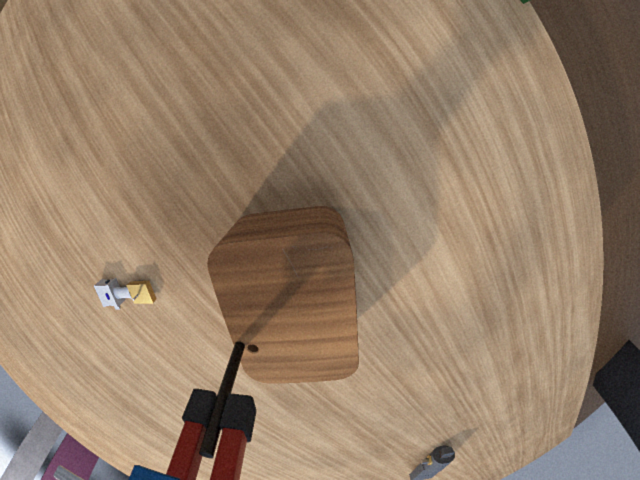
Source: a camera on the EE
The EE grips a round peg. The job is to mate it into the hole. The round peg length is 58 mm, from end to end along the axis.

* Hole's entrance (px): (252, 348)
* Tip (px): (239, 345)
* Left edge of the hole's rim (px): (247, 347)
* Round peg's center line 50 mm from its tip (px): (211, 435)
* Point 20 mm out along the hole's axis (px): (244, 380)
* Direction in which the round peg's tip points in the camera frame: [0.01, -0.36, 0.93]

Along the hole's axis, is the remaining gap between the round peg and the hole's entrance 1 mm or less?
Yes
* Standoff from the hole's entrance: 0.000 m
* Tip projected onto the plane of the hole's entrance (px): (240, 344)
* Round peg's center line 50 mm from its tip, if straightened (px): (211, 435)

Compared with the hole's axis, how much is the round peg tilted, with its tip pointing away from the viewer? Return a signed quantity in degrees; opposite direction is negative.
0

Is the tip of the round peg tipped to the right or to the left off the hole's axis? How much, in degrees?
0 degrees
